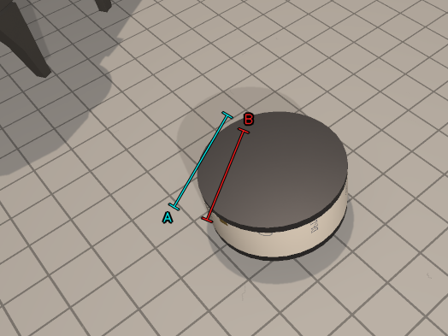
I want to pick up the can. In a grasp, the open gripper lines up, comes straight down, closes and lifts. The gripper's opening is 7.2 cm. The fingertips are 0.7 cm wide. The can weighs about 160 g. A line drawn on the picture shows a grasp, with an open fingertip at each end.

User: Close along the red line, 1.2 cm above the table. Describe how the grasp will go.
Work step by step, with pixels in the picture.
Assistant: Open fingertips: (207, 219) and (243, 130)
Way in: a finger hits the can at (203, 197).
Answer: A finger hits the can on the way in.
